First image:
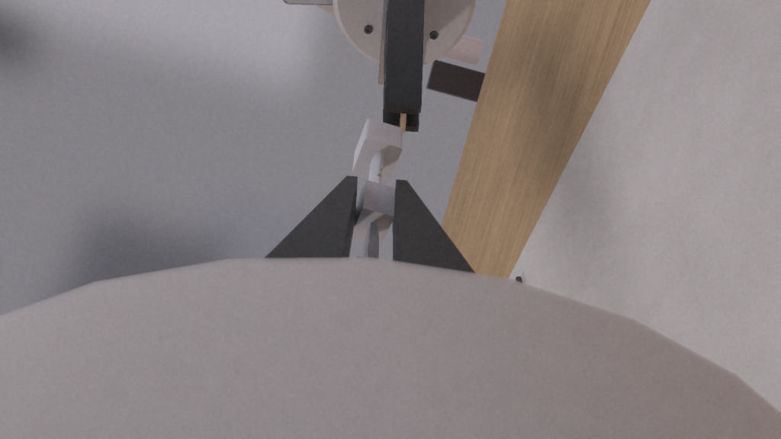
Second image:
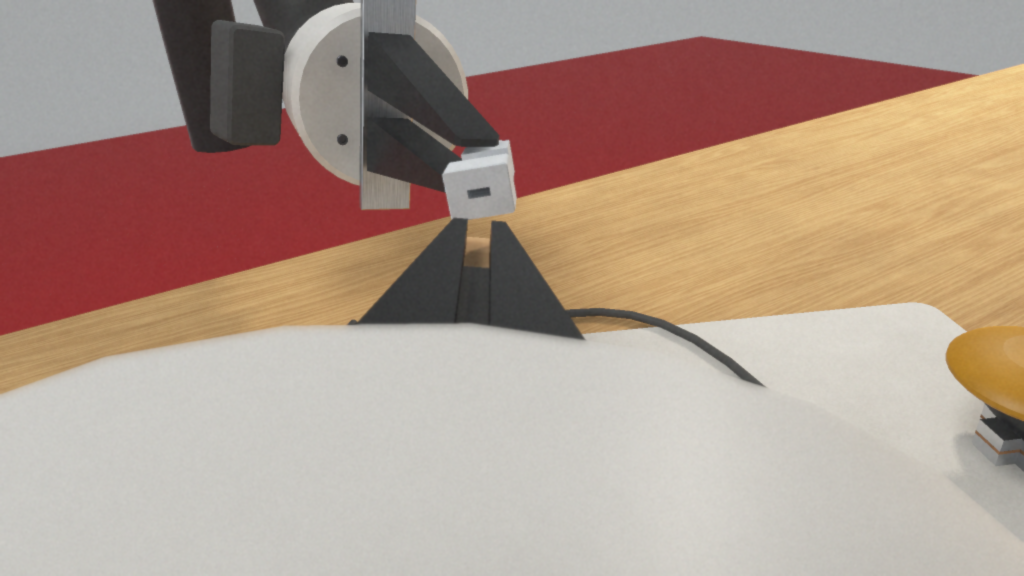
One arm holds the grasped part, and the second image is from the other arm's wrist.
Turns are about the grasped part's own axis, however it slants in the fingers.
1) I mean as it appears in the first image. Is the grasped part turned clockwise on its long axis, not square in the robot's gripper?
Yes
